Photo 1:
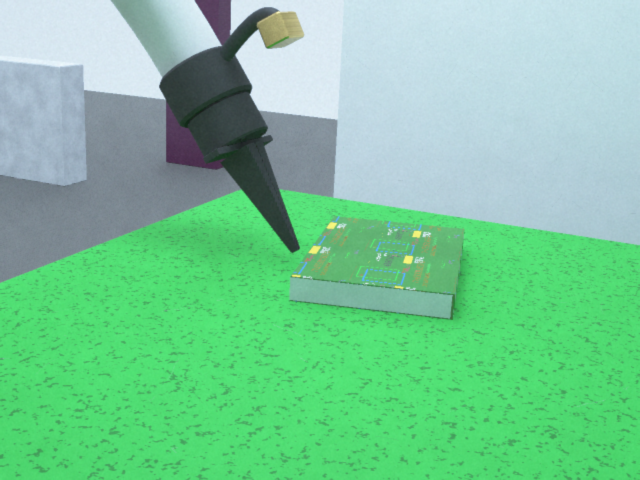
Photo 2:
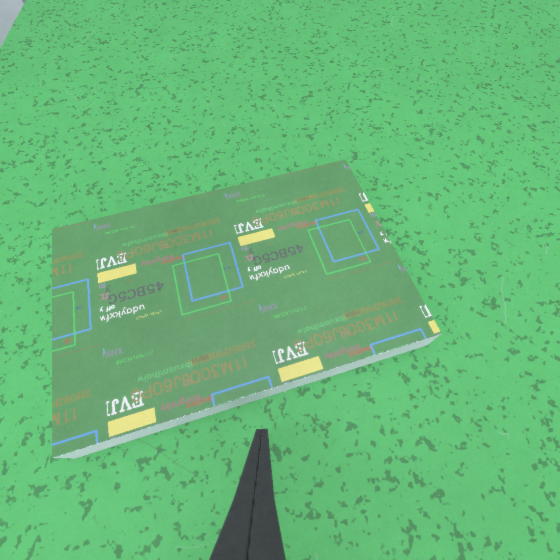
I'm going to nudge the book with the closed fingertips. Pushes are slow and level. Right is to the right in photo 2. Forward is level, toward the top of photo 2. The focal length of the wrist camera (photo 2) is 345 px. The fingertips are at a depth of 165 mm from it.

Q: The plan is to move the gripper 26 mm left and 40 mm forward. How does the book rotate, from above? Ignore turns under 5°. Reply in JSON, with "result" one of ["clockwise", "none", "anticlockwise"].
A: {"result": "clockwise"}

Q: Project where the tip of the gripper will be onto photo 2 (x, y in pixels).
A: [214, 352]

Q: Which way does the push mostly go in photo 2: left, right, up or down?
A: up

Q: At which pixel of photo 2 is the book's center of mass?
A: [232, 285]

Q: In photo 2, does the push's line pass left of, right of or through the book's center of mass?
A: Left of it

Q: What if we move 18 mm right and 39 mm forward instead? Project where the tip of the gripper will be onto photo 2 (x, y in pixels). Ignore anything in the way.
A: [298, 354]

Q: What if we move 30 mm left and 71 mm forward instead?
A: [213, 299]
